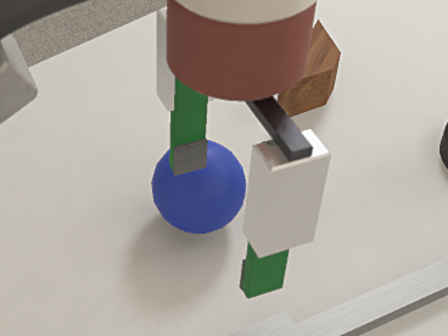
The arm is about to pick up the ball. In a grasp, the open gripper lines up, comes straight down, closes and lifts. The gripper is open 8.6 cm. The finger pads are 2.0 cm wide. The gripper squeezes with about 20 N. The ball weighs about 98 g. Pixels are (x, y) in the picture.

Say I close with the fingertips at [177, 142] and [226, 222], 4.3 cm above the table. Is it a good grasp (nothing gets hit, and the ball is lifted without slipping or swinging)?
Yes.
